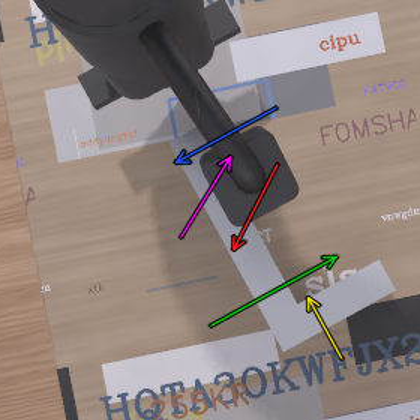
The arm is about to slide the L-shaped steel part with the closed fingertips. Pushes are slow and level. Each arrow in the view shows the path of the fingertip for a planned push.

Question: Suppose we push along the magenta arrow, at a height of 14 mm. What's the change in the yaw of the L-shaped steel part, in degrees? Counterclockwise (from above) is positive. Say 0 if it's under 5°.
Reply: -22
